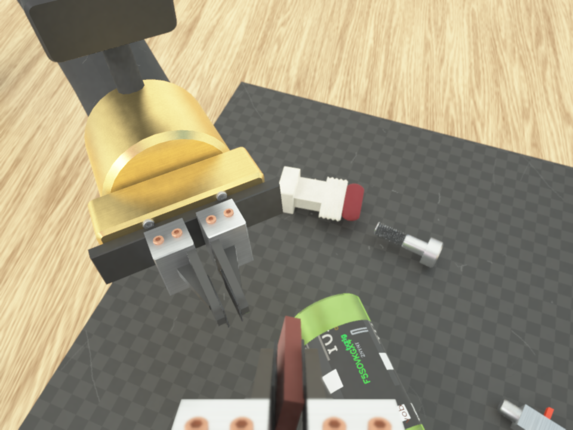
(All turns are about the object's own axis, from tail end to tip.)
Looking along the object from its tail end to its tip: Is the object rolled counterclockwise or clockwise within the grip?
Clockwise

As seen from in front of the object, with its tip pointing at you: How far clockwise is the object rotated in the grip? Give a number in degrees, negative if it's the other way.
-13

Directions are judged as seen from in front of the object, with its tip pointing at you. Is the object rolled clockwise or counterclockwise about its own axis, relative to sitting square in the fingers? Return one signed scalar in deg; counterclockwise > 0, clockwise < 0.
+13
